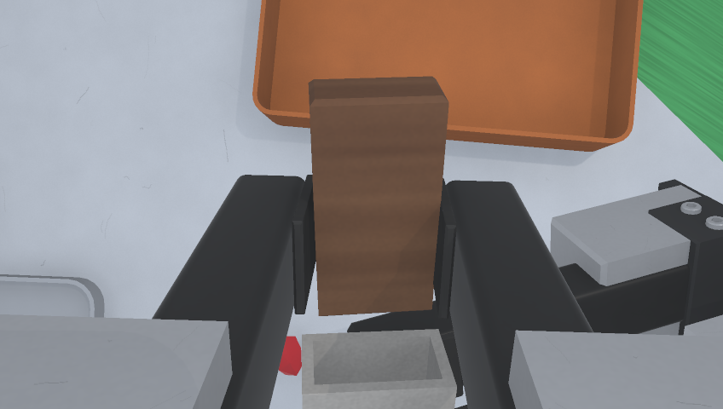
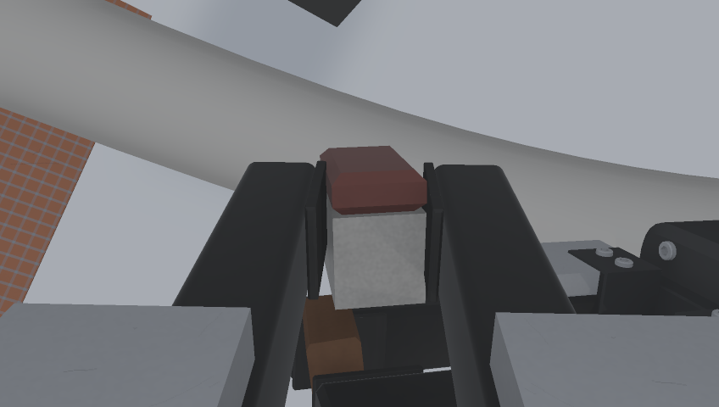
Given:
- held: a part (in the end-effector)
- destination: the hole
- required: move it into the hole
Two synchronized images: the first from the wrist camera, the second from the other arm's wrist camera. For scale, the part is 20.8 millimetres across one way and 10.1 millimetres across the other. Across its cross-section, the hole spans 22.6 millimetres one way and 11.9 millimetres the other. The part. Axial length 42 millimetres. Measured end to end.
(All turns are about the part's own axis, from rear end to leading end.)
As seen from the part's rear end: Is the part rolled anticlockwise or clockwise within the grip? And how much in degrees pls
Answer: Anticlockwise, 7°
